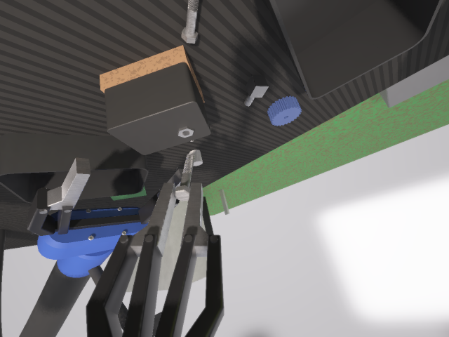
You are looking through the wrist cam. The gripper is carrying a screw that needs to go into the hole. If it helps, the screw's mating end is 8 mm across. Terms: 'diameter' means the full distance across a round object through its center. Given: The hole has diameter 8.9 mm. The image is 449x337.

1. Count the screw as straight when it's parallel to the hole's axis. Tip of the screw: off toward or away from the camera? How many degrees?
Away, 28°
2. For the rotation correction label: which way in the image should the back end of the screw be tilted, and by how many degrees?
Right, 15°
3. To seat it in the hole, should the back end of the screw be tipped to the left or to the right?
right
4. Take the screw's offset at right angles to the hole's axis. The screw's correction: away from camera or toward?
Away from the camera.
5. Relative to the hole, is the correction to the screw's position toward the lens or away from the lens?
Away from the lens
